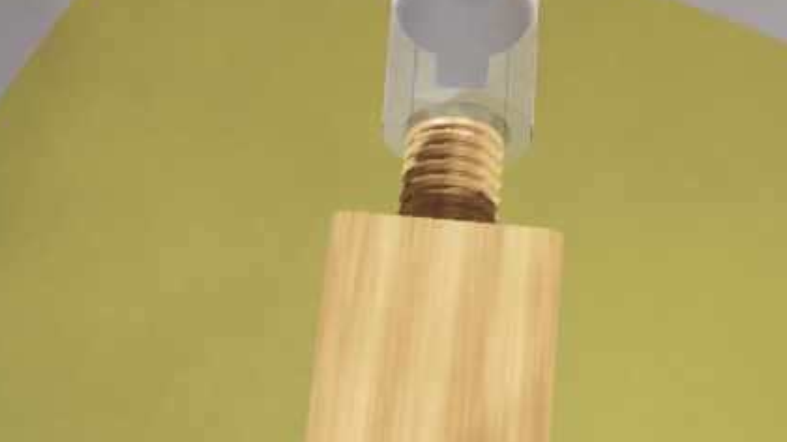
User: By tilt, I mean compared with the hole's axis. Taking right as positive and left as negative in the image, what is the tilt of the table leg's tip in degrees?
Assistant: 2°
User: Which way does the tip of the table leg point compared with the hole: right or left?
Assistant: Right
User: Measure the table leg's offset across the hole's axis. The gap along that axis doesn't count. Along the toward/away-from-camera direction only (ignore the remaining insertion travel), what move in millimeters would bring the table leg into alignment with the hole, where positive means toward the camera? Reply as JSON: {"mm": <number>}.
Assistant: {"mm": -9.4}
